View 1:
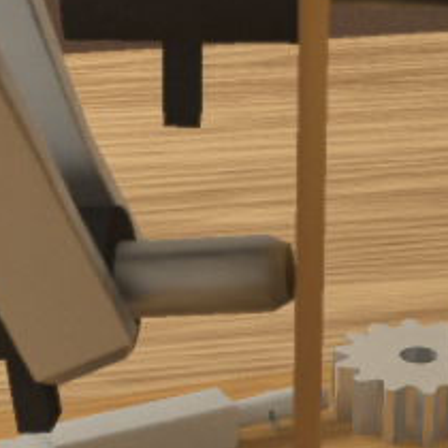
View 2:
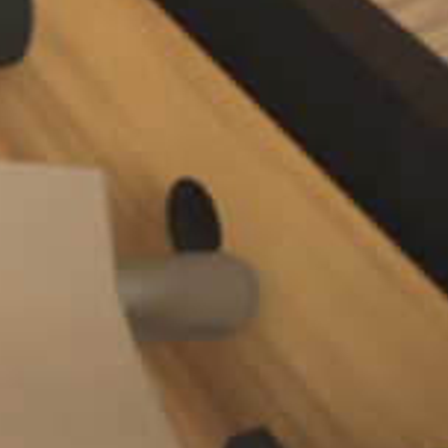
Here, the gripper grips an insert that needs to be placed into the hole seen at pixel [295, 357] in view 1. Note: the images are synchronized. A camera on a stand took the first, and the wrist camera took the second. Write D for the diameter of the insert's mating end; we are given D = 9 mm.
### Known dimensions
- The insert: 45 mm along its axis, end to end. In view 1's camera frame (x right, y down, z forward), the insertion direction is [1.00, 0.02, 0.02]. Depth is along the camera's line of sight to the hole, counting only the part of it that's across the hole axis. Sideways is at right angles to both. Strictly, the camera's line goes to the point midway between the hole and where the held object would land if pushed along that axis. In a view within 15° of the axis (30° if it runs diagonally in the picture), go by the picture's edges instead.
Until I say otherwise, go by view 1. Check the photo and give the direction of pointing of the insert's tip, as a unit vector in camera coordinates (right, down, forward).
[0.99, -0.04, -0.15]
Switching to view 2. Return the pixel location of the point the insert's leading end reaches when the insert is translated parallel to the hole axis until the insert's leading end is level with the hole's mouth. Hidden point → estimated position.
[247, 291]
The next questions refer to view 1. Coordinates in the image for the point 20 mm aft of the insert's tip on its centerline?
[118, 280]
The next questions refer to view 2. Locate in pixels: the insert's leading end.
[241, 293]
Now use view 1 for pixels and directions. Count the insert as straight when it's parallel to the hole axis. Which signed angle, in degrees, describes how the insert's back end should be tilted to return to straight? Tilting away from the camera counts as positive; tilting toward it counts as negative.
-10°
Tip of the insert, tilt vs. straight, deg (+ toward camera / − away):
10°
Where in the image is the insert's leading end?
[290, 272]
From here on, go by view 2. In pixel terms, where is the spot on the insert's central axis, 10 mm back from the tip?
[155, 299]
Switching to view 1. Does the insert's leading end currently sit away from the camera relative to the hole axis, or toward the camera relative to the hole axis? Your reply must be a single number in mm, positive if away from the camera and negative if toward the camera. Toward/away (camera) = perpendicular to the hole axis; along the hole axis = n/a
-5
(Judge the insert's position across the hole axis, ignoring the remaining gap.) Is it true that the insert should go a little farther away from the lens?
Yes
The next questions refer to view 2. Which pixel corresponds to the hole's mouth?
[193, 225]
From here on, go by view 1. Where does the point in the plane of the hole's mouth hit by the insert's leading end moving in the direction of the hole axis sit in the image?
[297, 272]
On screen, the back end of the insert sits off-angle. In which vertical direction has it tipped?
Down
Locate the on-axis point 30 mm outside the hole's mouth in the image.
[35, 353]
